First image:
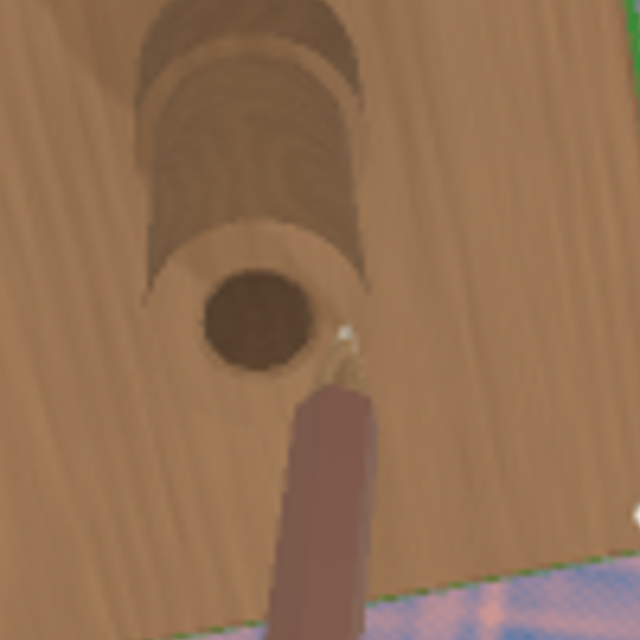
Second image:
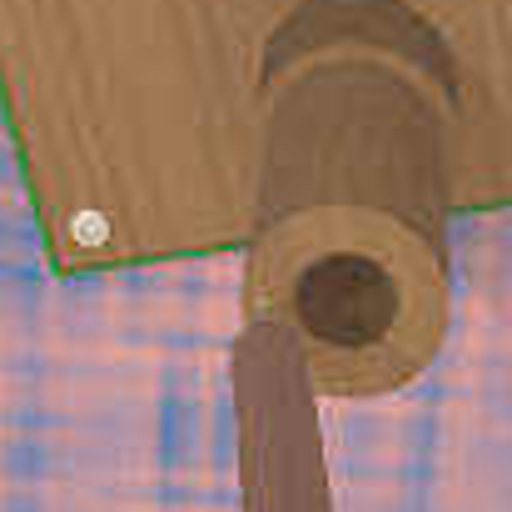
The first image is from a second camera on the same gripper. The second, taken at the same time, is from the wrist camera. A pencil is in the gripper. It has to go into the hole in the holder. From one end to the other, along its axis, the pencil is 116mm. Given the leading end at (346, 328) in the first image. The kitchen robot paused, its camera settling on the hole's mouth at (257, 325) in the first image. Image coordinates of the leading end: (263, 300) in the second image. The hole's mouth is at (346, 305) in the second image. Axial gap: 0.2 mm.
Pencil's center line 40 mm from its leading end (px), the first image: (318, 593)
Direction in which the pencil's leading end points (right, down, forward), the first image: [0.04, -0.51, 0.86]
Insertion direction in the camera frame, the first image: [-0.06, -0.44, 0.90]
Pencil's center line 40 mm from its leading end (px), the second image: (283, 465)
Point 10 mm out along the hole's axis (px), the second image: (343, 349)
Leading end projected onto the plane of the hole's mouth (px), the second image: (263, 299)
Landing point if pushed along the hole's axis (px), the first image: (346, 327)
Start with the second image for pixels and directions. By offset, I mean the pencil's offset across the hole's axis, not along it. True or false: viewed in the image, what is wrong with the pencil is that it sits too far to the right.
False
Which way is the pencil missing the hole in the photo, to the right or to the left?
It's missing it to the left.
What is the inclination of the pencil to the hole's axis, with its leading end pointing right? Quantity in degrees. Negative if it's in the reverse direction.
-5
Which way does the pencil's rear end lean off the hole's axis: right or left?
Right
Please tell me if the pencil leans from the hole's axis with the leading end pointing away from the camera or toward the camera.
Away
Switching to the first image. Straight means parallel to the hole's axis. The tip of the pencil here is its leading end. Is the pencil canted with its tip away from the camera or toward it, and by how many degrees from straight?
Tip toward the camera, 4°
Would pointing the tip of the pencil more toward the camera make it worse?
Yes
